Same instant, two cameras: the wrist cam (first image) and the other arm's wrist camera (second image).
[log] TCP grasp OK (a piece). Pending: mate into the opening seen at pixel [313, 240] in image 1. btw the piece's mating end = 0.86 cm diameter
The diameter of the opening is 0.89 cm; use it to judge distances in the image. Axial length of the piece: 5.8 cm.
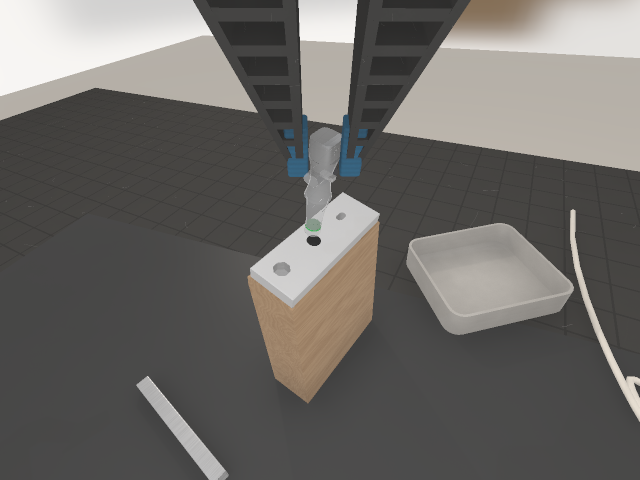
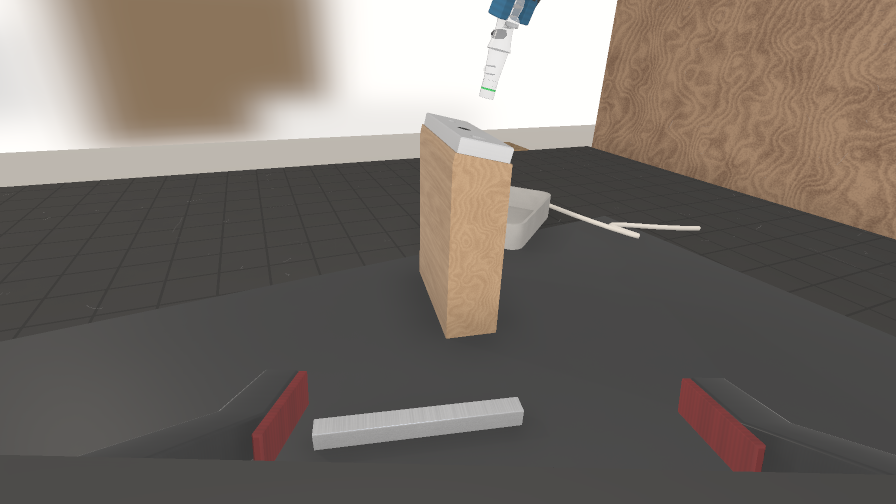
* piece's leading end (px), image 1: [312, 231]
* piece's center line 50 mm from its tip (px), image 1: [324, 152]
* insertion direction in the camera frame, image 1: [-0.12, 0.66, 0.74]
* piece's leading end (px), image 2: [486, 98]
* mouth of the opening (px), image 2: [464, 128]
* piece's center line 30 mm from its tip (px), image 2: [500, 41]
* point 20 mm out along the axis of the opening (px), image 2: [472, 94]
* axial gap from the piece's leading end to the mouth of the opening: 20 mm
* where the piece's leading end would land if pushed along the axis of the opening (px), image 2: [476, 133]
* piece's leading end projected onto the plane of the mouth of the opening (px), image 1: [308, 255]
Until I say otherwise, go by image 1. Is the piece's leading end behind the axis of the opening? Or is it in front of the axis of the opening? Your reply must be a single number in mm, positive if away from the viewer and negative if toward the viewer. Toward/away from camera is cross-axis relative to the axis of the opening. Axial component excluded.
-12
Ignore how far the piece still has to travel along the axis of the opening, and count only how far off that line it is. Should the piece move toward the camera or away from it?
away
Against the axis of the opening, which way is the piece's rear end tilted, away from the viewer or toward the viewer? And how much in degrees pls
away, 0.1 deg
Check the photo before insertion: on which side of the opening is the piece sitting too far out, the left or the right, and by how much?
The left, 2 mm
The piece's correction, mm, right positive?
2 mm
